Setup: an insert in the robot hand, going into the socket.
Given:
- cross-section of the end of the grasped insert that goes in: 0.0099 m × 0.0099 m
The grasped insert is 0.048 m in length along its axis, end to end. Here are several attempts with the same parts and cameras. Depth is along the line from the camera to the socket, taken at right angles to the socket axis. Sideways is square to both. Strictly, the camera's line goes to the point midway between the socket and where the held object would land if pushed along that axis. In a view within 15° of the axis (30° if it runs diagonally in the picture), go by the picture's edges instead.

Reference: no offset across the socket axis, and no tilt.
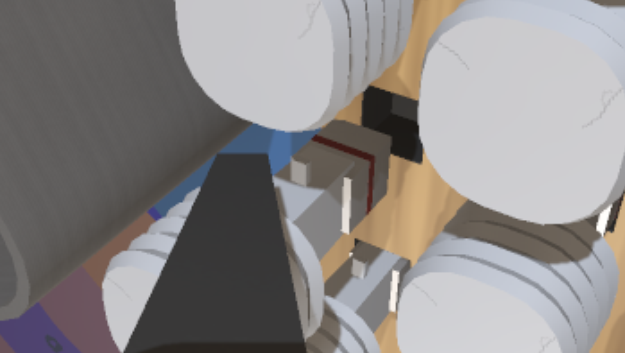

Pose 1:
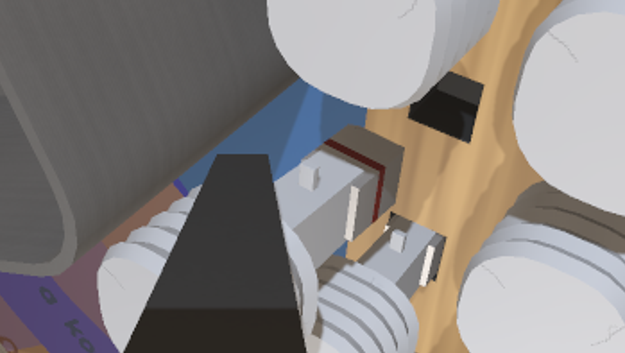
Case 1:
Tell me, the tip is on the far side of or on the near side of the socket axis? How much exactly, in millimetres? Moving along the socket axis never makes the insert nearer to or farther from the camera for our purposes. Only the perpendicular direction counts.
4 mm to the far side
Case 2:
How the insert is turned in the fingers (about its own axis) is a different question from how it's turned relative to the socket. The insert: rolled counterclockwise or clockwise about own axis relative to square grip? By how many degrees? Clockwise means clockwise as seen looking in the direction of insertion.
4 degrees clockwise
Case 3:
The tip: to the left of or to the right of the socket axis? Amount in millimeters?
1 mm left
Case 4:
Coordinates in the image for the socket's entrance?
(444, 102)
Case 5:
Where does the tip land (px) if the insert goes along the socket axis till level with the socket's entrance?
(426, 110)
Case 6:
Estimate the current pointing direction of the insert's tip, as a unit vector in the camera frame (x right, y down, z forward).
[0.61, -0.52, 0.60]

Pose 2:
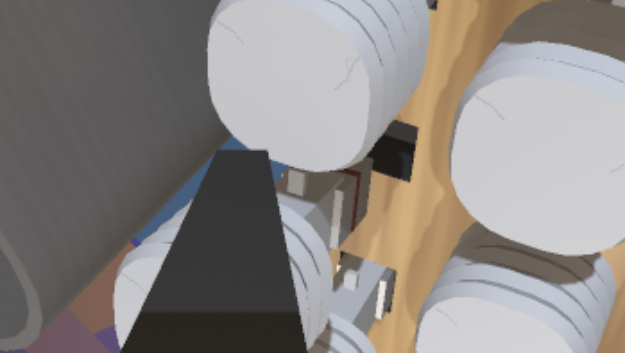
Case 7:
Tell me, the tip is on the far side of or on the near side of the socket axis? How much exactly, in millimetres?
0 mm
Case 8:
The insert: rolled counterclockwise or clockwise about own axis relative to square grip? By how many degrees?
0 degrees
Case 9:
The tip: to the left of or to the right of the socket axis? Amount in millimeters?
2 mm left
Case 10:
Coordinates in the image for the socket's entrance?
(382, 145)
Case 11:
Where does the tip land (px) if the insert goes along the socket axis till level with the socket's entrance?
(373, 137)
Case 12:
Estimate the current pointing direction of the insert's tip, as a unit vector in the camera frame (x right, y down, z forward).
[0.43, -0.49, 0.76]

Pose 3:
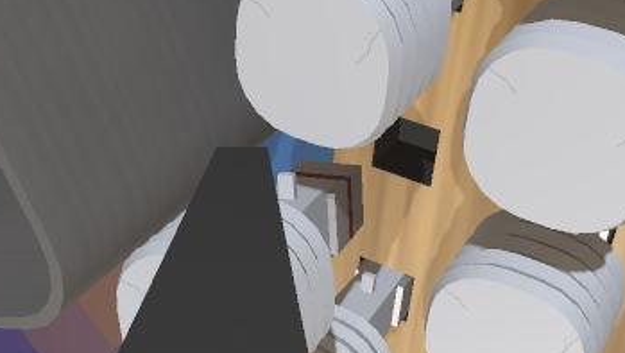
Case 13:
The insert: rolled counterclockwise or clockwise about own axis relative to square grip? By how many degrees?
10 degrees counterclockwise
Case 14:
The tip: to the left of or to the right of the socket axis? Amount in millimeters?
4 mm left
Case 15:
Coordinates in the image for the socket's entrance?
(404, 148)
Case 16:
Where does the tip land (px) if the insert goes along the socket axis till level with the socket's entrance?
(382, 142)
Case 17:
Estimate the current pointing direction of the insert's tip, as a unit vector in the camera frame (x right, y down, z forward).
[0.39, -0.44, 0.81]

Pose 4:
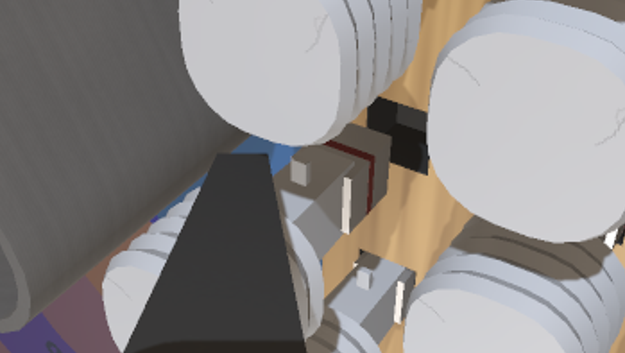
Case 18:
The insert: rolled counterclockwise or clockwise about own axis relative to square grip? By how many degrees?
0 degrees
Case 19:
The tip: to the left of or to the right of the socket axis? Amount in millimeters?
2 mm left
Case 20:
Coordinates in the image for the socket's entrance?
(398, 134)
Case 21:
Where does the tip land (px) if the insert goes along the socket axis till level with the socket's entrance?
(387, 130)
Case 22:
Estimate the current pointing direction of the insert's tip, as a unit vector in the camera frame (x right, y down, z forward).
[0.54, -0.56, 0.63]
